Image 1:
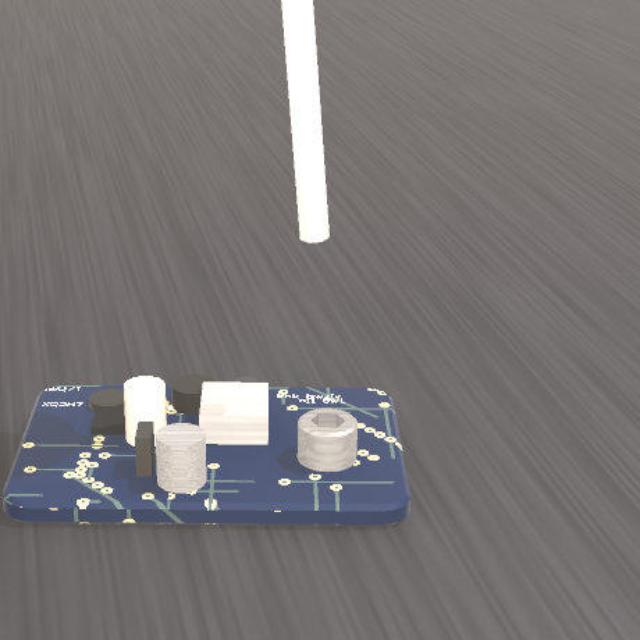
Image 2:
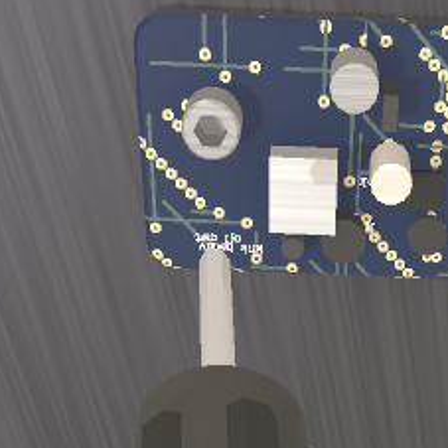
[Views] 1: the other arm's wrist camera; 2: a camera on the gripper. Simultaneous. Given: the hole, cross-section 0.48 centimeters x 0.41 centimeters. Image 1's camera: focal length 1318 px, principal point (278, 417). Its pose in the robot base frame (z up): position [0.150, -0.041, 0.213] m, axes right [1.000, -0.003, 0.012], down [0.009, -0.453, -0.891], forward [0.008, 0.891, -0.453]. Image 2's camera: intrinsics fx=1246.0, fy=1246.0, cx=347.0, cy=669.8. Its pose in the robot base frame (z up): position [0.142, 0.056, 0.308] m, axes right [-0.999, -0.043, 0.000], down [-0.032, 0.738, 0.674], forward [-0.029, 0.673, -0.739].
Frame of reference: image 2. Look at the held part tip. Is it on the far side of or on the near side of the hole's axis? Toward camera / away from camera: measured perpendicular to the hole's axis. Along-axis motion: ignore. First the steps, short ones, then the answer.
Image 2: leading end at (214, 260), hole at (210, 131)
Image 1: leading end at (314, 239), hole at (328, 420)
Let g be the gap along the axis, d the offset away from image 2's camera, and s the offset to the right in image 2
s ≈ 3.9 mm
In image 2 it looks 14.6 mm out along the axis: 0.34 g + 0.94 d - 0.03 s = 14.6
In image 1 it looks 23.9 mm out along the axis: 0.89 g + 0.45 d + 0.08 s = 23.9
Solving: g = 22.7 mm, d = 7.4 mm
Final answer: far side
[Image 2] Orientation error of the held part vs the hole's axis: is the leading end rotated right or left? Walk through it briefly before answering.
Leading end at (214, 260)
30 mm back along its center line: (219, 395)
If it were straight, that would be at (193, 377)
The difference has a component of 29.8 px right
At about 9.13 px/mm, that's 29.8 / 9.13 = 3.3 mm
Its rear end leans asin(3.3 / 30) = 6° that way, so its leading end points left
Final answer: left
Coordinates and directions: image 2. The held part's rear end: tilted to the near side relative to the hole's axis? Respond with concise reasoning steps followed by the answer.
If it were straight, the held part would be seen about 25° from end-on
It's seen about 29° from end-on
Its rear end leans 29 - 25 = 4° to the far side, so its leading end points to the near side
Final answer: no
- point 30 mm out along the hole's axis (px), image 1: (335, 205)
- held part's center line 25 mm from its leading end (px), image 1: (300, 45)
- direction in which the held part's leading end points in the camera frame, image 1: [0.08, 0.92, 0.38]
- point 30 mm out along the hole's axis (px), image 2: (190, 220)
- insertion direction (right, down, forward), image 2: [0.00, -0.67, 0.74]
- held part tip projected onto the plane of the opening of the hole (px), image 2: (227, 191)
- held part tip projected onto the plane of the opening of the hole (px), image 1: (311, 393)
